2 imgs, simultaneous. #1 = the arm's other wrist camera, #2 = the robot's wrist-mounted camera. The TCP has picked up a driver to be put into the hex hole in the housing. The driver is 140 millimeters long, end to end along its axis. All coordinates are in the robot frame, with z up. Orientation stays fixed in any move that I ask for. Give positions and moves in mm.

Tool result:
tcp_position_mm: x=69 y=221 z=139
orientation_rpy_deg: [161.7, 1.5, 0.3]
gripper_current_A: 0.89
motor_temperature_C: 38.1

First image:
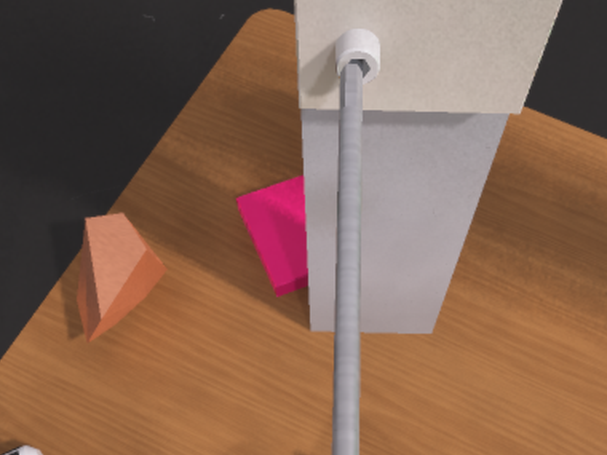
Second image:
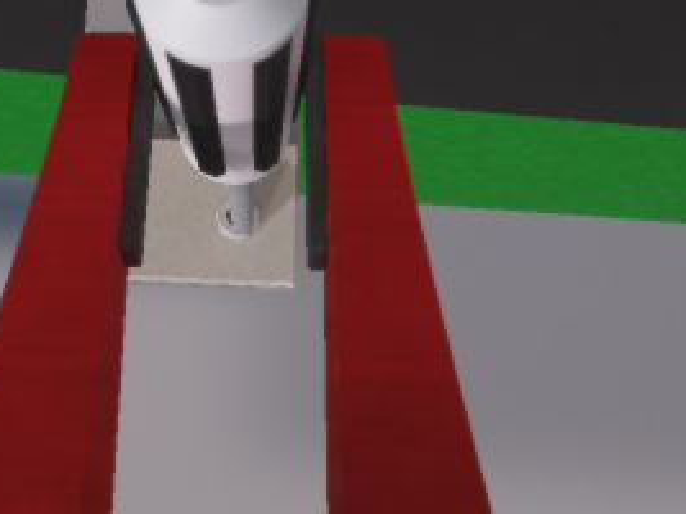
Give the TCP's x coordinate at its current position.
69
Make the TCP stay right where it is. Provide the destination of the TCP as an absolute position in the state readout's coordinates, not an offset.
x=69 y=221 z=139
